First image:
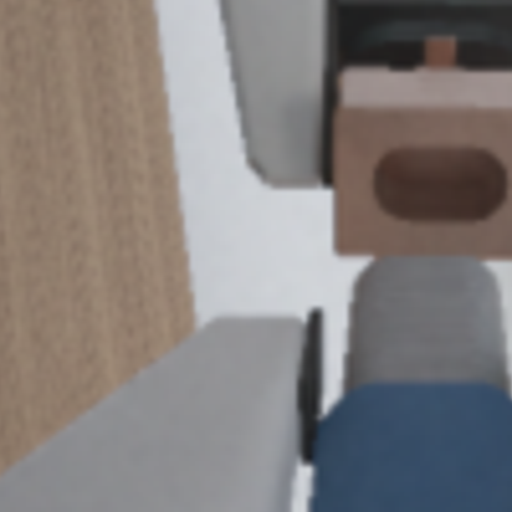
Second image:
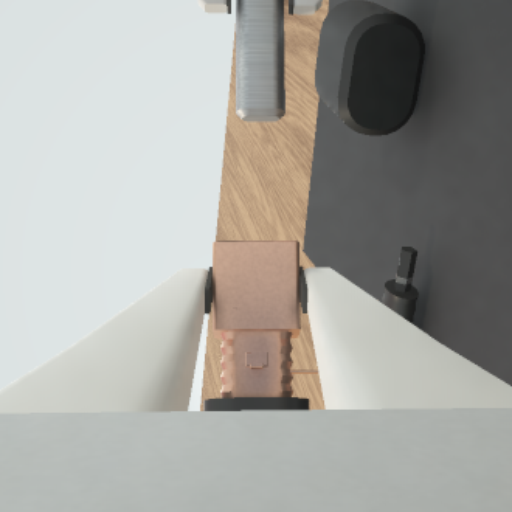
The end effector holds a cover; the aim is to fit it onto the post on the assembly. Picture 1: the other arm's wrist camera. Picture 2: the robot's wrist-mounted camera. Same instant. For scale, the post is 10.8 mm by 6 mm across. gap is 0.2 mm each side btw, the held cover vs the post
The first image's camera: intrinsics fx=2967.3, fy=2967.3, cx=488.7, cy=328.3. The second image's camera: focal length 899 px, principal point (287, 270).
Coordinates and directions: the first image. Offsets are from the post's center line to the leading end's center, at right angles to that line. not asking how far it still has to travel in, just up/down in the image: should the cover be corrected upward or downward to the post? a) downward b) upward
a
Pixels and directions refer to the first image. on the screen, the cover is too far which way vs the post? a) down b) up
b
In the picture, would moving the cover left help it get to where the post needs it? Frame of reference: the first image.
Yes
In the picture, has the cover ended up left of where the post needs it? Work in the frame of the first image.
No
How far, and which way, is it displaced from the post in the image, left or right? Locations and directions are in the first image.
1.2 mm right
